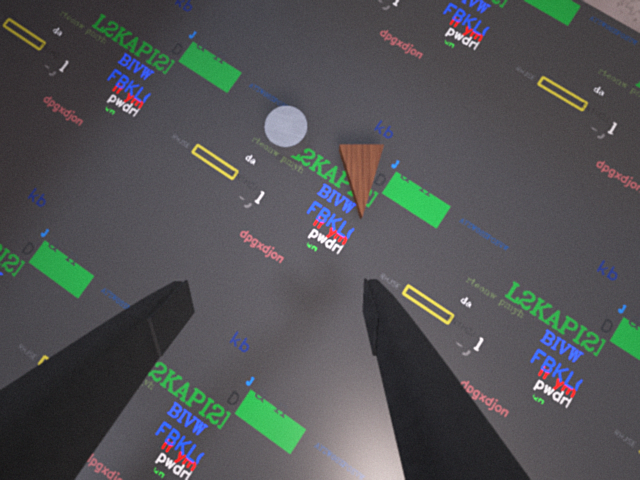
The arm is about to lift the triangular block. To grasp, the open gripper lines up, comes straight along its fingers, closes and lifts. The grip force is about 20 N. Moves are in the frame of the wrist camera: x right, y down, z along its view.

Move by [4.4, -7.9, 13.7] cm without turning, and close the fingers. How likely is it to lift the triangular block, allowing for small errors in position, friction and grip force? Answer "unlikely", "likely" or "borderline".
borderline
